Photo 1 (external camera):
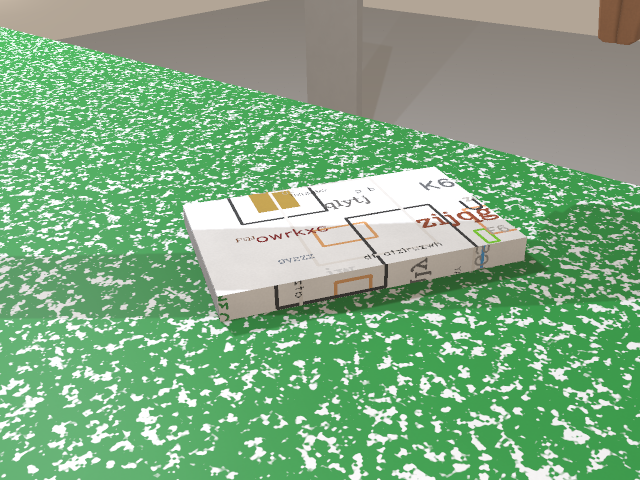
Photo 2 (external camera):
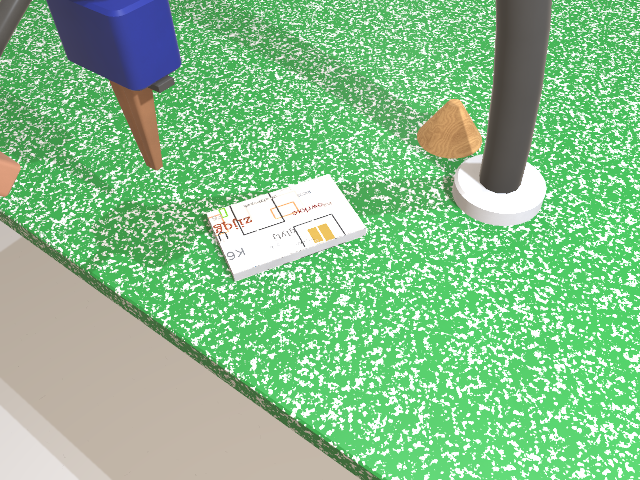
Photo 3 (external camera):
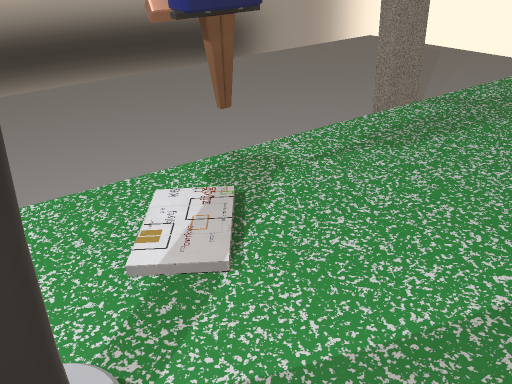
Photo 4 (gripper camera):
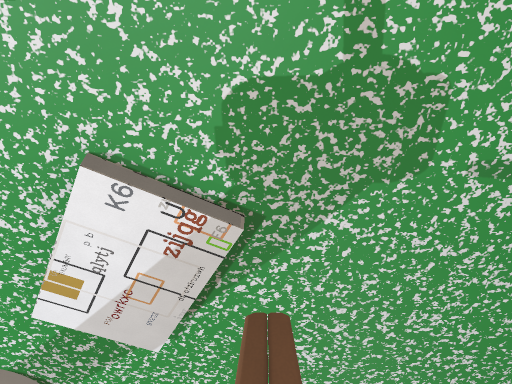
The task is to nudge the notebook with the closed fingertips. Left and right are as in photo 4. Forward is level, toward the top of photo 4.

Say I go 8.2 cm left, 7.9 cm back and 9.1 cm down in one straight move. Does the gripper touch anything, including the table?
Yes.
